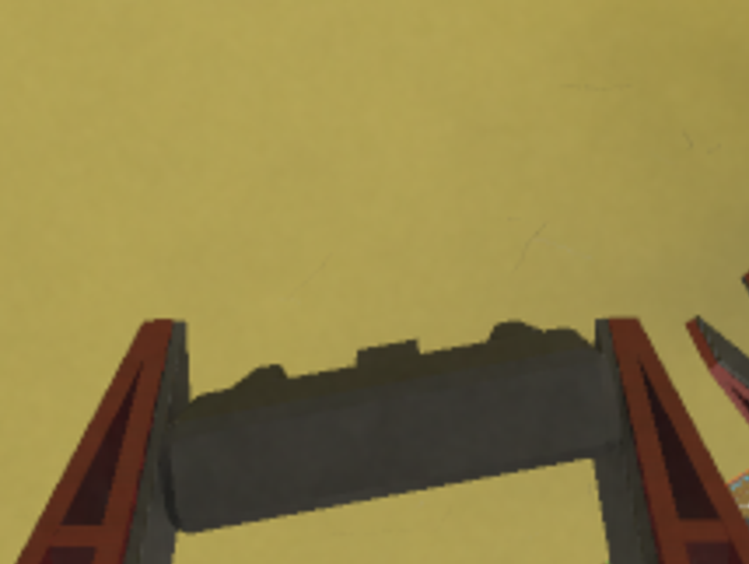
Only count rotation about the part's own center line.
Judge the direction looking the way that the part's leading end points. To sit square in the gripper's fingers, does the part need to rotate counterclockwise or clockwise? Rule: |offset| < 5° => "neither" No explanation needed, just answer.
Clockwise
